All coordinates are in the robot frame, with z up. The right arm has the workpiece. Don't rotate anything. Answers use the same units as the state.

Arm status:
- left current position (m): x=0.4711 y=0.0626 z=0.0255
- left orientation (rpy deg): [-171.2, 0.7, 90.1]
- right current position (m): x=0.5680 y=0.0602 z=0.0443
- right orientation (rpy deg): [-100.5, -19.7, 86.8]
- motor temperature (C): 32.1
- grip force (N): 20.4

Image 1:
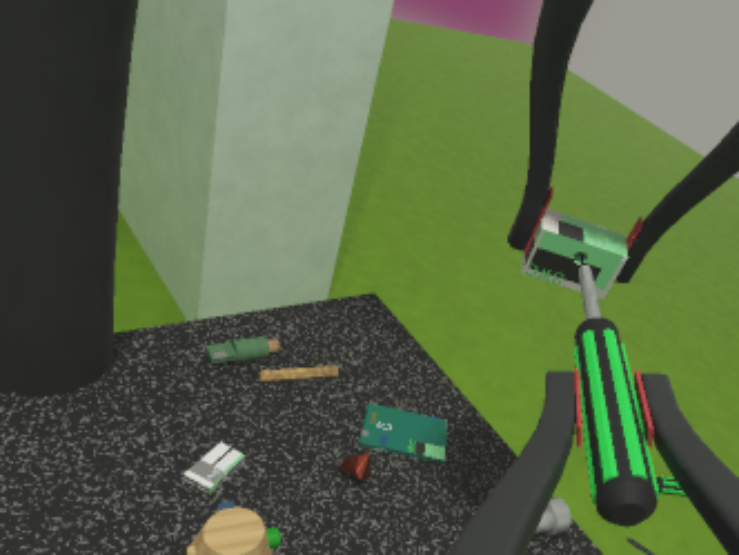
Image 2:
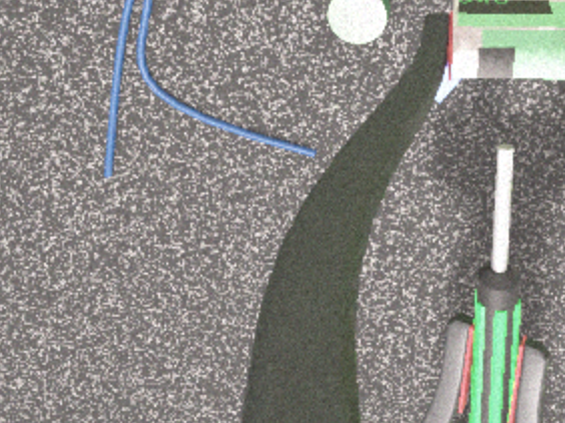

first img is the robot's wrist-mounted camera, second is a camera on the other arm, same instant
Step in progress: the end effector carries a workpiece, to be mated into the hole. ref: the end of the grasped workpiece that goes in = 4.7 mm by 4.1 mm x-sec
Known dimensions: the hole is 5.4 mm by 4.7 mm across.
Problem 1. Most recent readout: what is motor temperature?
32.1 C

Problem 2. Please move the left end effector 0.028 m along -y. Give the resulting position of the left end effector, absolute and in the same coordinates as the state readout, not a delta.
x=0.4711 y=0.0346 z=0.0255
